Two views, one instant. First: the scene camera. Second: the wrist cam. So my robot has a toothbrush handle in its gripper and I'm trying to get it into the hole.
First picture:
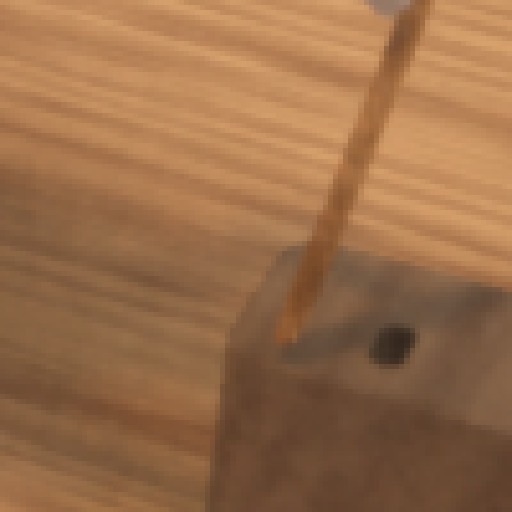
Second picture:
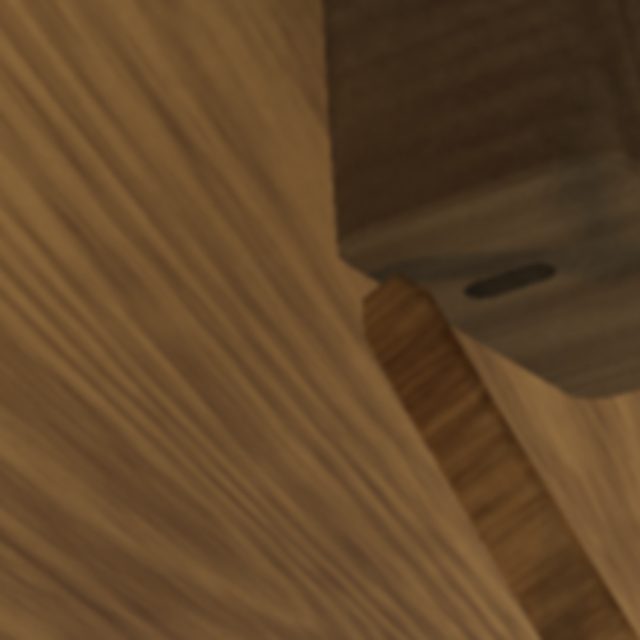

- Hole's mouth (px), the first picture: [392, 345]
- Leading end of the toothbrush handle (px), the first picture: [285, 341]
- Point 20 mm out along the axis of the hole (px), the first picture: [411, 226]
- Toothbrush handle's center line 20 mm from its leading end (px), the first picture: [335, 212]
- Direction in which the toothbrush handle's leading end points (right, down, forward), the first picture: [-0.35, 0.92, 0.15]
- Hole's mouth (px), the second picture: [509, 281]
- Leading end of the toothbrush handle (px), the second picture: [381, 288]
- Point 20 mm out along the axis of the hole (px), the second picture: [529, 437]
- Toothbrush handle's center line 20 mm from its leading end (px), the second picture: [463, 429]
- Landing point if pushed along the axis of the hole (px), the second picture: [379, 271]
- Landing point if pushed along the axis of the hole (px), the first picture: [283, 354]

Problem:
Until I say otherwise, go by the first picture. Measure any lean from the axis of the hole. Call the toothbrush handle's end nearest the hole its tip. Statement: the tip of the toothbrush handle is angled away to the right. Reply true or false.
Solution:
false

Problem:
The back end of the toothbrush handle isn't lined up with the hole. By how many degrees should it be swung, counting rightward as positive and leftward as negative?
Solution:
-12.8°

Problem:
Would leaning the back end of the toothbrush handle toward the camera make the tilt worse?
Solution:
No

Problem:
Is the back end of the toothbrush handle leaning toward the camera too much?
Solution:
No

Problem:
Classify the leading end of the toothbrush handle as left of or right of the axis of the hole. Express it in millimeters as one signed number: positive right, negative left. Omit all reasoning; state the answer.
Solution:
-15.3

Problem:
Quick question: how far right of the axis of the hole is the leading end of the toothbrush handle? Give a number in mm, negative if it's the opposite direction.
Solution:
-15.3

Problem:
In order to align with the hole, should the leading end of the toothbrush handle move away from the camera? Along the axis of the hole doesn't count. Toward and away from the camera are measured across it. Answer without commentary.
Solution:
Yes
